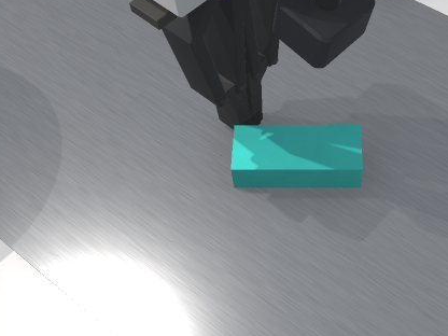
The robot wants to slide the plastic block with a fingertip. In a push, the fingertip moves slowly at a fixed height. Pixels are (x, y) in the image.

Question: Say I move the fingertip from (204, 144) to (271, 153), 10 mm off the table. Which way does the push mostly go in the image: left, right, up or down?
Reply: right

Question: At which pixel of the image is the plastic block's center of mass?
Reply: (297, 156)

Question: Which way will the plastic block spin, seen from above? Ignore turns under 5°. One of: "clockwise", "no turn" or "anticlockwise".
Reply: no turn
